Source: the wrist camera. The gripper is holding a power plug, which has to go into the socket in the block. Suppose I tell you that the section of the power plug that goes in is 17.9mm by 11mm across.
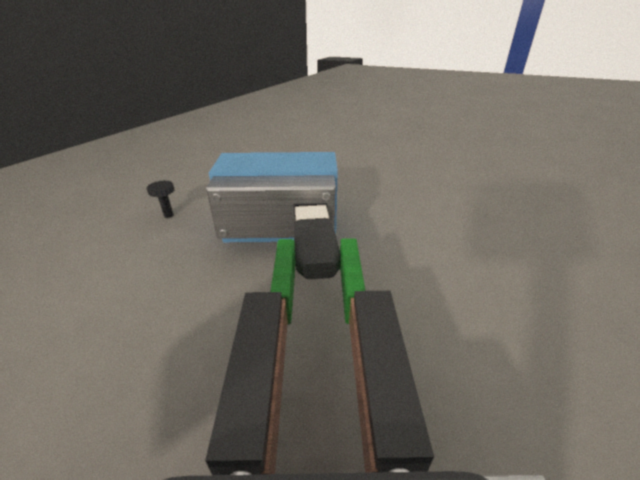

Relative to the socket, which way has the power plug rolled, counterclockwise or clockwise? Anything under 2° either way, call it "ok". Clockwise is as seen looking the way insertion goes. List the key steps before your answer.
Across its tip, its midline runs from (295, 214) to (325, 213)
Matched to the socket, that would run from (295, 214) to (325, 213)
So it's rolled about 0°
Final answer: ok

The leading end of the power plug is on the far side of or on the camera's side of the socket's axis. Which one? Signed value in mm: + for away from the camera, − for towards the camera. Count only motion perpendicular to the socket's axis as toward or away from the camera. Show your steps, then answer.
Tip at (310, 213), socket at (310, 213)
Gap along the axis ≈ 4.9 mm
Pushed straight in, it lands at (310, 210)
Its miss has a component of 3.2 px towards the camera
Scale that way ≈ 1.43 px/mm
Offset = 3.2 / 1.43 = 2.2 mm
Final answer: -2.2

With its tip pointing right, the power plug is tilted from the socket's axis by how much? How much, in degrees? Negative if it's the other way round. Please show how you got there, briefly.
Tip at (310, 213)
50 mm back along its center line: (319, 266)
If it were straight, that would be at (309, 266)
The difference has a component of 9.5 px right
At about 2.1 px/mm, that's 9.5 / 2.1 = 4.5 mm
Its rear end leans asin(4.5 / 50) = 5° that way, so its tip points left
Final answer: -5
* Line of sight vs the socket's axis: 30°
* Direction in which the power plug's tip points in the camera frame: [-0.10, -0.56, 0.82]
